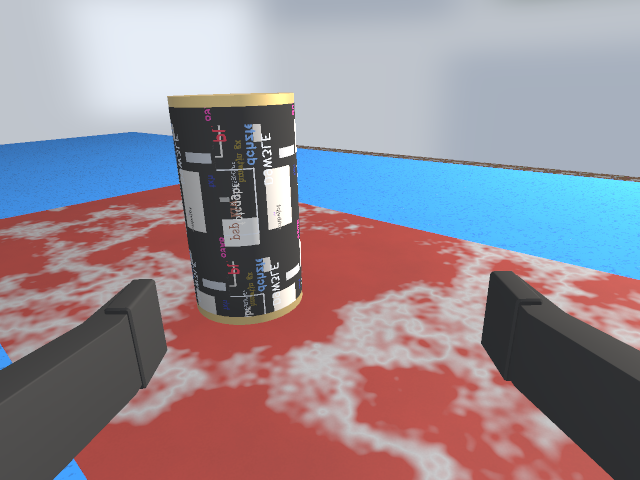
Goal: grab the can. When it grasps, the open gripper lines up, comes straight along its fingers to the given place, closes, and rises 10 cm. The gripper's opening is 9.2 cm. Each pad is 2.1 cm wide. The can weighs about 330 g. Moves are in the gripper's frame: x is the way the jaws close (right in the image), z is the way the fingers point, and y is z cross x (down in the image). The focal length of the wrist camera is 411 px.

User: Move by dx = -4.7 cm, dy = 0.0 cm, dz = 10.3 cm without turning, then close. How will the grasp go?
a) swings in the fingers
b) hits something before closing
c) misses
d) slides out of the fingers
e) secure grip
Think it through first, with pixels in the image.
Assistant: Open fingertips: [141, 214] and [318, 210]
Their height above the table: 6.5 cm
Way in: clear.
The fingers overlap it by 0.5 cm from their tips.
They meet a corner or a slope.
That's too steep for friction to hold.
Answer: d
